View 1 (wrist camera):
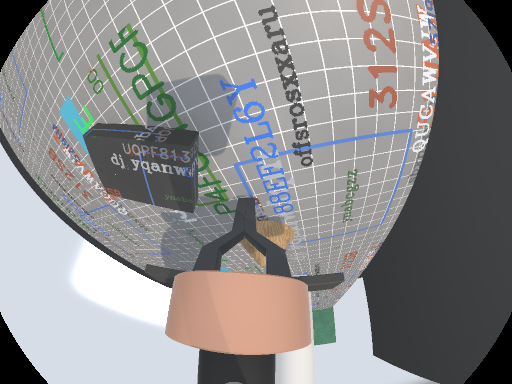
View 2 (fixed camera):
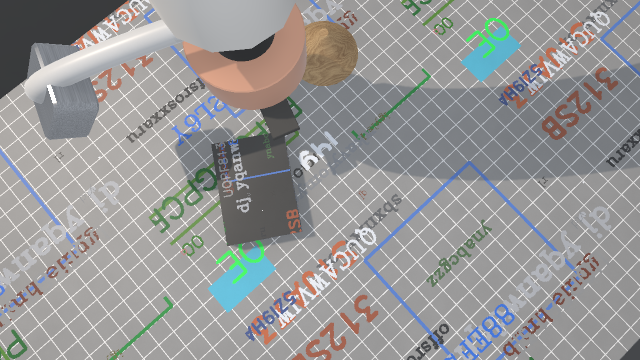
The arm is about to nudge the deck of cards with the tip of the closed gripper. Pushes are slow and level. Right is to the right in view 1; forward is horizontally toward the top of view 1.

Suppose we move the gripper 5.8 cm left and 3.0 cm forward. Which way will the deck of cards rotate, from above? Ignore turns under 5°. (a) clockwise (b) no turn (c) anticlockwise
b

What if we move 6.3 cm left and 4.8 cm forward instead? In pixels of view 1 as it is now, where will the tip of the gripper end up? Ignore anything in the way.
(154, 154)

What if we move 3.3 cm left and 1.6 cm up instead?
(202, 217)

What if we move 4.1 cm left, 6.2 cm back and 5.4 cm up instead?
(204, 284)
